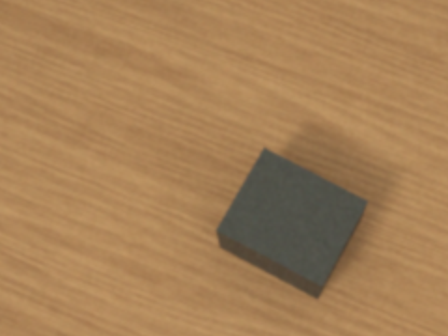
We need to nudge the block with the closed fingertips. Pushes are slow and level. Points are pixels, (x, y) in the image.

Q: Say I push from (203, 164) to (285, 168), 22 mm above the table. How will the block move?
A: It slides, and turns clockwise by about 25° (seen from above).
